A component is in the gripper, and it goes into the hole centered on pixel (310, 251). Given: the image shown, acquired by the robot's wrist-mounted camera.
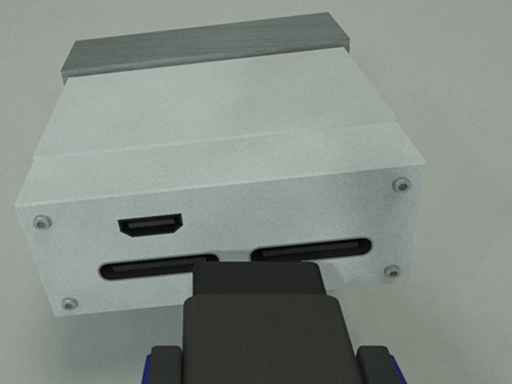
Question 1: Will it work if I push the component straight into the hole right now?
No. Turn the component 6° counterclockwise, as seen from its rear end. Move the component 14 mm right and 6 mm to the far side. Then guide it straight in.
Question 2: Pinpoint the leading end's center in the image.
[255, 268]
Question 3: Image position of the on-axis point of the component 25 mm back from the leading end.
[269, 368]
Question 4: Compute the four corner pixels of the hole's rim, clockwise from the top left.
[250, 249], [372, 236], [370, 254], [251, 266]
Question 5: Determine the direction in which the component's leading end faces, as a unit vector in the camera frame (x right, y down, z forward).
[0.00, -0.48, 0.88]
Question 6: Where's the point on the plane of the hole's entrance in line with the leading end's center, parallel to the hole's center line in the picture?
[251, 247]
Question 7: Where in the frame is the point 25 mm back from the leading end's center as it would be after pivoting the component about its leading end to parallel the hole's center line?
[272, 367]
